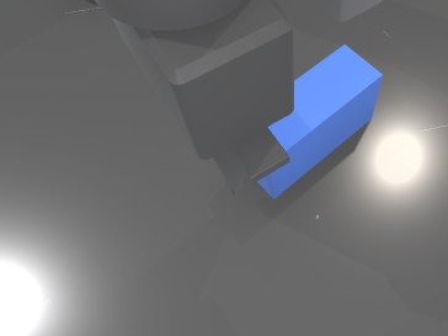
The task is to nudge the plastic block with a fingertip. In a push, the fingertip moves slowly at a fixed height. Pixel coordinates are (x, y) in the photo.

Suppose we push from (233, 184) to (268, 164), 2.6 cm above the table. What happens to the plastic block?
It slides along with almost no turn.
